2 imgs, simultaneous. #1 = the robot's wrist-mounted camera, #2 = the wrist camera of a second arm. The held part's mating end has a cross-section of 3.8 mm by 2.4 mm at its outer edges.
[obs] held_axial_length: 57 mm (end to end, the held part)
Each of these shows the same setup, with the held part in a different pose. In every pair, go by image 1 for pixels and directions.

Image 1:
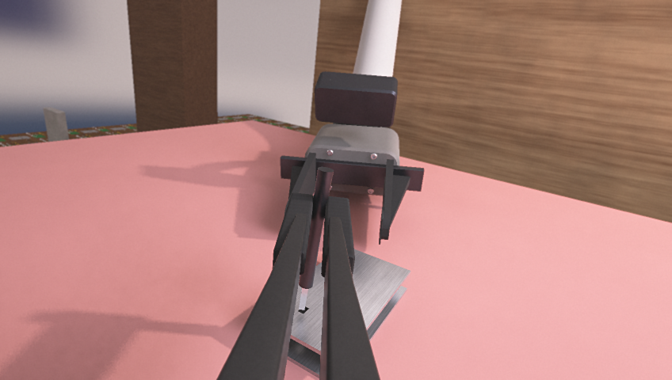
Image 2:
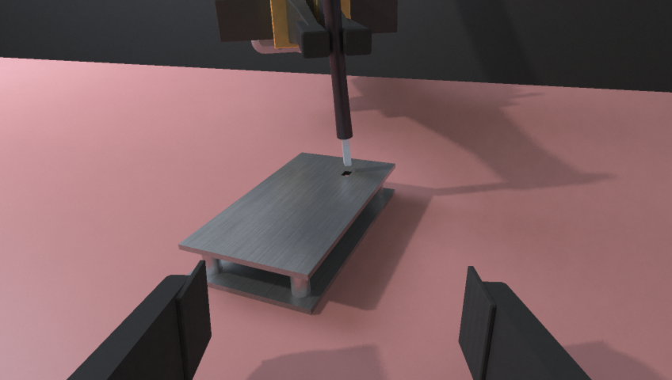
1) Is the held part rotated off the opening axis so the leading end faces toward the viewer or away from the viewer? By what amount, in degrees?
Toward, 2°

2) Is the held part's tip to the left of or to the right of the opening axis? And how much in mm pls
Left, 1 mm

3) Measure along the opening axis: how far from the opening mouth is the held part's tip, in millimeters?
3 mm

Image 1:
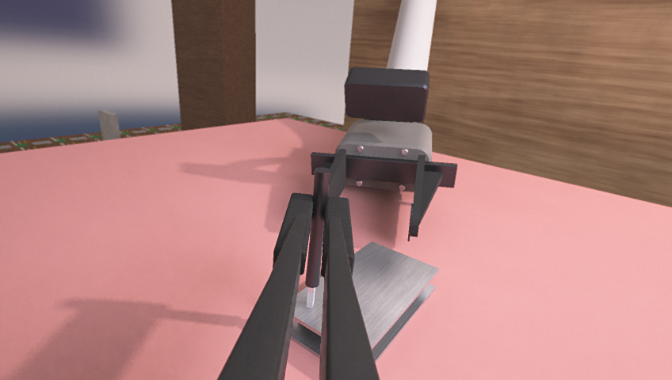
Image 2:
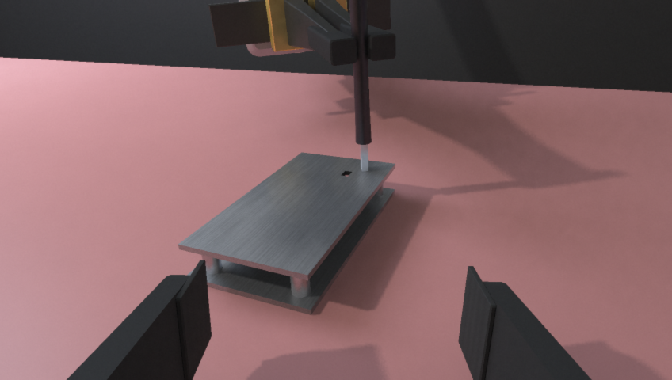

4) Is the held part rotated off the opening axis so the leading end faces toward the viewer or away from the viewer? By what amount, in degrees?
0°

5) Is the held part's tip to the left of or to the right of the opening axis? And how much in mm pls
Left, 7 mm

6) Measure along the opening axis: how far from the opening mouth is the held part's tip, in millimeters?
0 mm

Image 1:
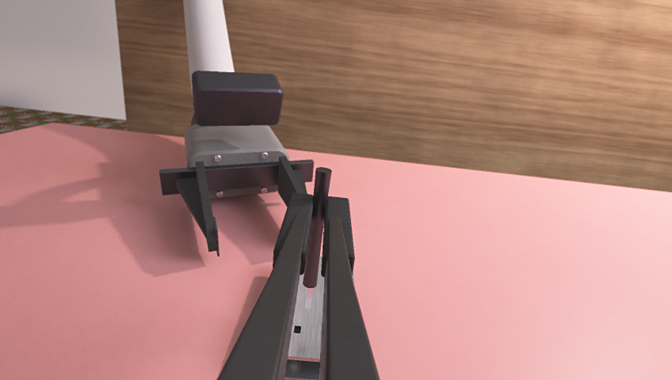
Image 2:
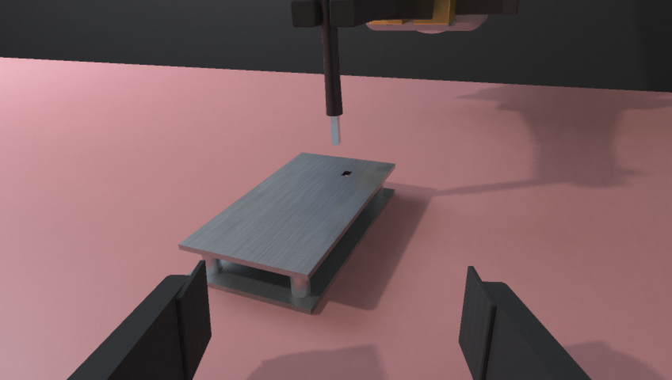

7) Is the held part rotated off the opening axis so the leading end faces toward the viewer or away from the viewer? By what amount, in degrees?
0°

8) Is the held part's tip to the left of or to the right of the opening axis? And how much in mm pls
Right, 3 mm

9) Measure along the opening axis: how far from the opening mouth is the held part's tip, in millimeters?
11 mm
